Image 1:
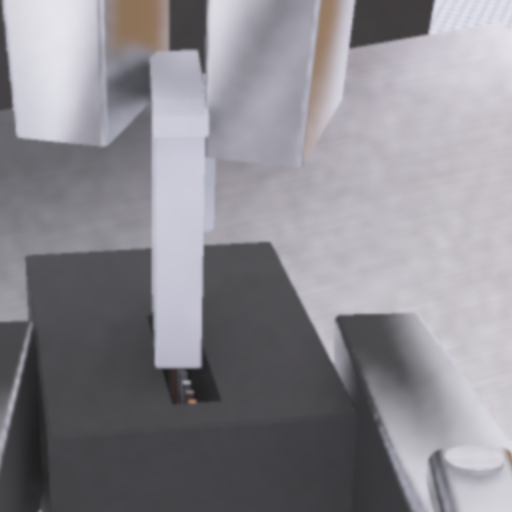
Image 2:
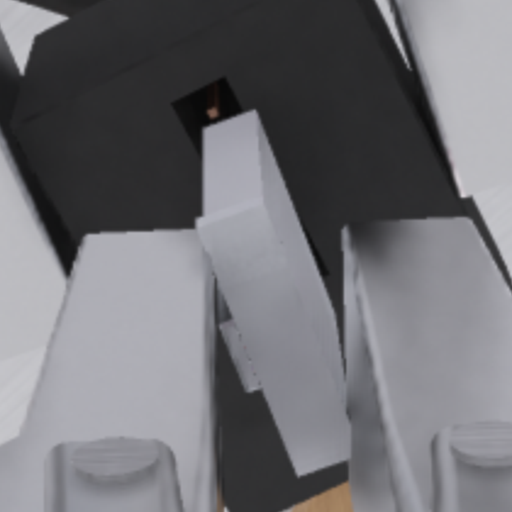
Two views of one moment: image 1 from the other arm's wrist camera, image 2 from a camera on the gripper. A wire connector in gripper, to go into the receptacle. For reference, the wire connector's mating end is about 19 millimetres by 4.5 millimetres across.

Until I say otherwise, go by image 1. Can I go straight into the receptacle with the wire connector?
No. Roll the wire connector 6° counterclockwise, as seen from its tail end. Shift the wire connector 0.8 mm right and 2.3 mm toward the camera. Then push it straight in.
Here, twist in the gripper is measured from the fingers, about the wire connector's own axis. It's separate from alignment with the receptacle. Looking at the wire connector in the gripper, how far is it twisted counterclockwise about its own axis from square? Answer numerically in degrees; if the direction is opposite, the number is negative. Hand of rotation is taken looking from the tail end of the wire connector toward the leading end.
18
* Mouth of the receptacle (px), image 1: [182, 356]
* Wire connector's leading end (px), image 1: [174, 325]
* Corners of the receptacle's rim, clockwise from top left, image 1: [146, 315], [191, 312], [221, 401], [172, 404]
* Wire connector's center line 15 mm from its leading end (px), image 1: [176, 193]
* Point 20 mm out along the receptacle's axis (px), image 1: [184, 178]
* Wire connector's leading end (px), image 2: [270, 221]
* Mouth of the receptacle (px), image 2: [251, 190]
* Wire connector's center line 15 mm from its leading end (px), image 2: [276, 285]
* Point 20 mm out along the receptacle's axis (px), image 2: [257, 273]
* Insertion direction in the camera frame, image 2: [-0.01, -0.38, 0.92]
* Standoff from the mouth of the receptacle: 2.4 mm
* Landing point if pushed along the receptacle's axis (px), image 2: [269, 212]
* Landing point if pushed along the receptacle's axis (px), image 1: [174, 345]
